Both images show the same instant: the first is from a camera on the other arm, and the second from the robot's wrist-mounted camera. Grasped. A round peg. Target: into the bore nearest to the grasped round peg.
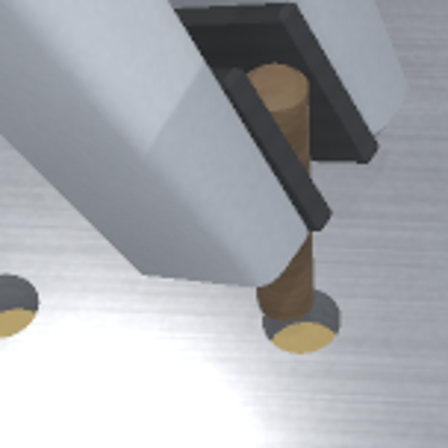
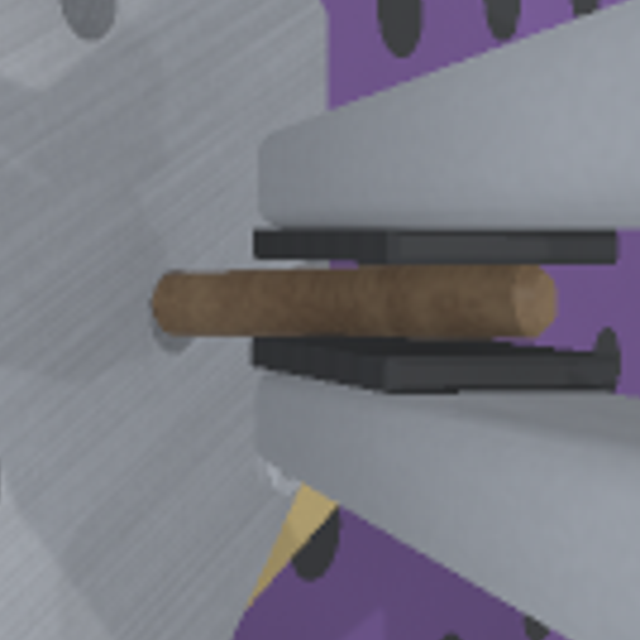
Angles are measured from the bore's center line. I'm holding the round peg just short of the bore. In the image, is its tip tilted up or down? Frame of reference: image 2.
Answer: Down
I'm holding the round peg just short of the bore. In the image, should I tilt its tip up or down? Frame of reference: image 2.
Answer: Up
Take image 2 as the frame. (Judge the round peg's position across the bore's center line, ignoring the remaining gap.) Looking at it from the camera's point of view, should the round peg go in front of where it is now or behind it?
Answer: behind
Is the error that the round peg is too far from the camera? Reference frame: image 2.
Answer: No
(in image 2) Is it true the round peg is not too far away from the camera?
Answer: Yes
